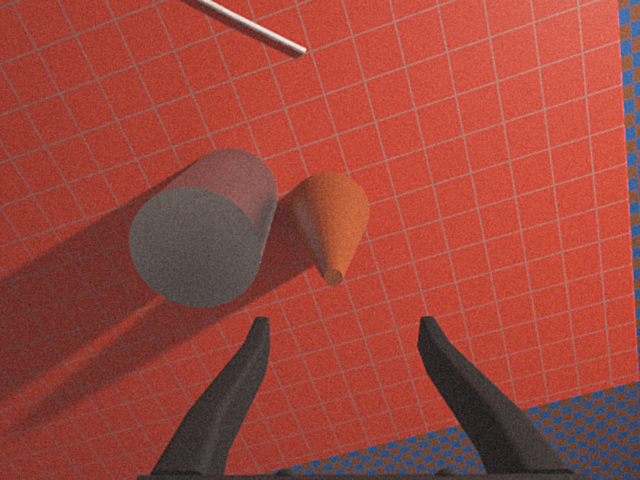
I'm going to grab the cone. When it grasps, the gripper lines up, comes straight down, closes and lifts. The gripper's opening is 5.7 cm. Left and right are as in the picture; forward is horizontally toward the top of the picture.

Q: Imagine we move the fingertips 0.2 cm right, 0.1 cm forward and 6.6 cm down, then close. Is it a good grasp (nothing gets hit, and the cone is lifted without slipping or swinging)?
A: Yes

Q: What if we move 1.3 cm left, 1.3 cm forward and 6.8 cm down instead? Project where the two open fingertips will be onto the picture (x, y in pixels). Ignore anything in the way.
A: (257, 236) and (367, 236)

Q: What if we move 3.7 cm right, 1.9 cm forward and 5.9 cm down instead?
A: (354, 231) and (469, 231)

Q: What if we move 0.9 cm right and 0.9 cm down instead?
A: (295, 320) and (436, 320)

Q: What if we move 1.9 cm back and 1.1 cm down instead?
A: (274, 357) and (409, 356)
